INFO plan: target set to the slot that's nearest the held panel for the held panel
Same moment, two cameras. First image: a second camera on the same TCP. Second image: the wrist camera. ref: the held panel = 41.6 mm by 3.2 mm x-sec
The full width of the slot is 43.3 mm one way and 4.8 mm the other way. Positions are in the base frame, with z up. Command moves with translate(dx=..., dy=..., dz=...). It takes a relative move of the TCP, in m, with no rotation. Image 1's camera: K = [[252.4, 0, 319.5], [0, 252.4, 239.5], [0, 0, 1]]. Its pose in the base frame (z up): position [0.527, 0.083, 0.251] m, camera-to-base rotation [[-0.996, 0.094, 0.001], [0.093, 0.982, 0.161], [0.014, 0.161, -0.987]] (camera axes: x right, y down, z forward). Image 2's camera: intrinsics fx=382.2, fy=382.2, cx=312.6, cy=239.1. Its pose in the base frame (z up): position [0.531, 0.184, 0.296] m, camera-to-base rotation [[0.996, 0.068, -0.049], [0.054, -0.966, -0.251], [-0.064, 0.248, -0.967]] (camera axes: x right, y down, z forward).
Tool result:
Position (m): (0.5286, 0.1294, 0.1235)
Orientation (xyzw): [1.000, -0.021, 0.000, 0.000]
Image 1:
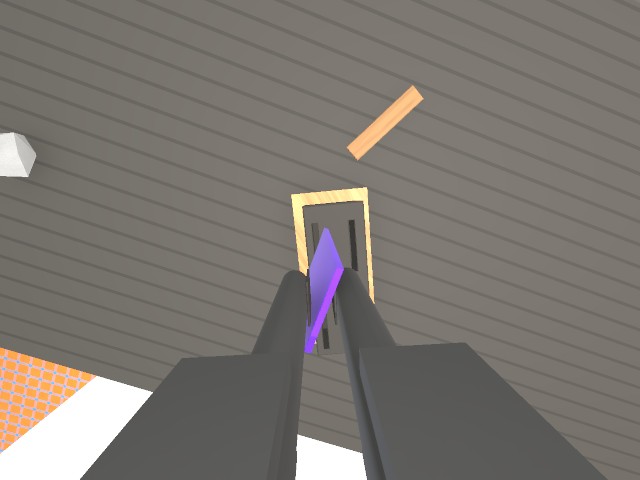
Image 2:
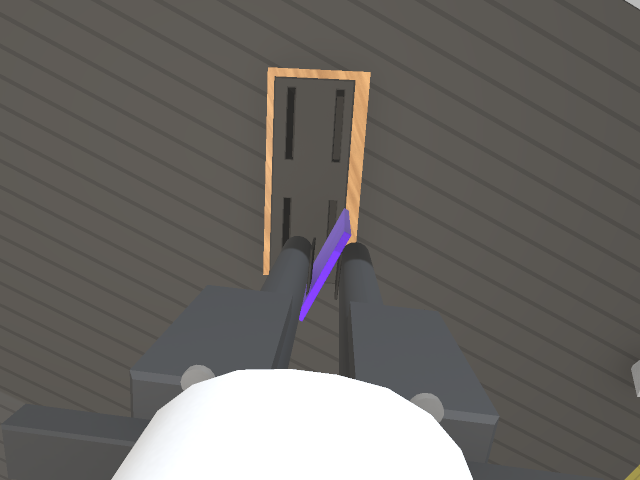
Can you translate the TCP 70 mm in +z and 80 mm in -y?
translate(dx=0.0000, dy=-0.0800, dz=0.0700)
